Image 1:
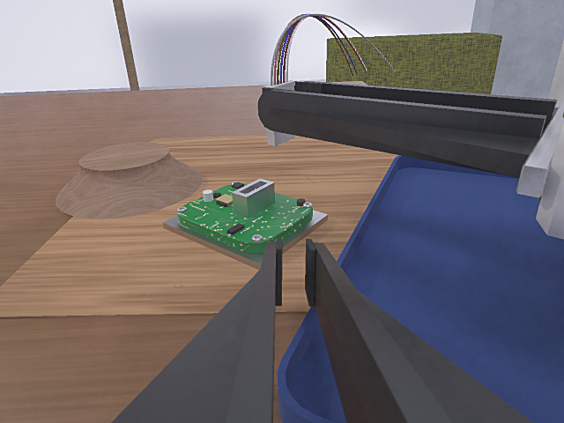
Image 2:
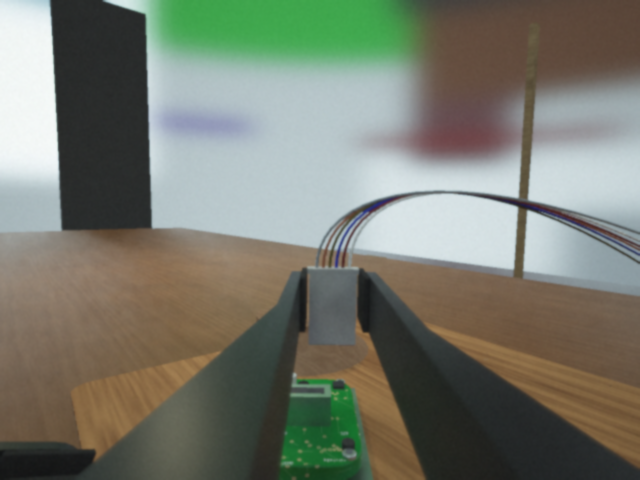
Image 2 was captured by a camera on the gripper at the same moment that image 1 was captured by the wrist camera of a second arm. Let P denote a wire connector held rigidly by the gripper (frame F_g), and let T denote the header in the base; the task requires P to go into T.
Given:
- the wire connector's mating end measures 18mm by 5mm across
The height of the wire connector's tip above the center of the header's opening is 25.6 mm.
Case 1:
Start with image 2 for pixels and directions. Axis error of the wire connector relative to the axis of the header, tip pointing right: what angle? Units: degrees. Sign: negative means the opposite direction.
0

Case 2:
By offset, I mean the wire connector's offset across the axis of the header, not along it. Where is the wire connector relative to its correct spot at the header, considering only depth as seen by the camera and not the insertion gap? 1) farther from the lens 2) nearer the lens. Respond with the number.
2

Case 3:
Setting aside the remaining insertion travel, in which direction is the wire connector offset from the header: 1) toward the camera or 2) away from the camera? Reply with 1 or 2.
1

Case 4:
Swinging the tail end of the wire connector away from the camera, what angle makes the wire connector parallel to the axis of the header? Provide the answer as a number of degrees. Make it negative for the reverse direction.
0
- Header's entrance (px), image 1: (253, 187)
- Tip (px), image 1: (281, 141)
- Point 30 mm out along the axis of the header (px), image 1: (249, 135)
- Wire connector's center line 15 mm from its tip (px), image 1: (280, 113)
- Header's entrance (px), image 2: (302, 390)
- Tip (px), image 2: (331, 343)
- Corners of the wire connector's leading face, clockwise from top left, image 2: (308, 340), (354, 341), (355, 345), (308, 345)
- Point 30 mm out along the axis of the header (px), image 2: (303, 322)
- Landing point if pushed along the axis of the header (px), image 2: (330, 405)
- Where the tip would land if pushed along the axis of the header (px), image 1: (283, 185)

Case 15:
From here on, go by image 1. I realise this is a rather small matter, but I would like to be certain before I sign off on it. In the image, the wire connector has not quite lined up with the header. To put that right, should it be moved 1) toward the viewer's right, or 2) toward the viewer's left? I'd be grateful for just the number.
2

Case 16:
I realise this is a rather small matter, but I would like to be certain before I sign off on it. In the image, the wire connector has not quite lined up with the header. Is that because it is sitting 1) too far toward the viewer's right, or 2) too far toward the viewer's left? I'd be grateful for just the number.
1
